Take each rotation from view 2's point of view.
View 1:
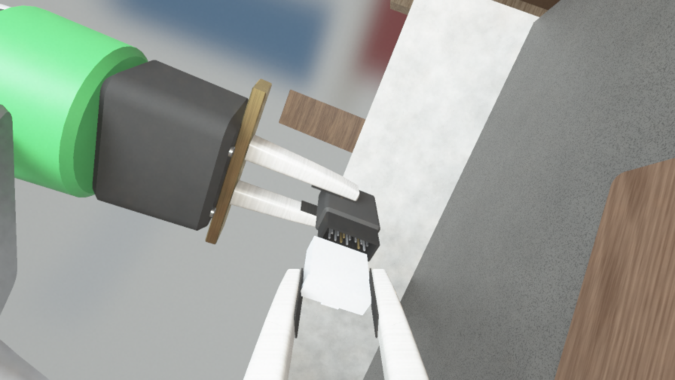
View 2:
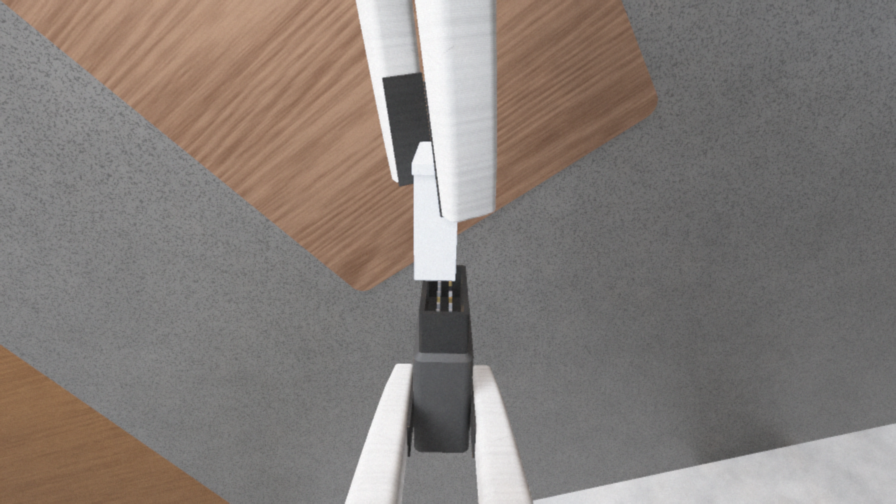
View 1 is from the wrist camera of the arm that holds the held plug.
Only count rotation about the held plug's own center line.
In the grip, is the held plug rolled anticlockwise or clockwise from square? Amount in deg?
Clockwise, 24°
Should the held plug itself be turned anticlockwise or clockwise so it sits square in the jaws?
Anticlockwise
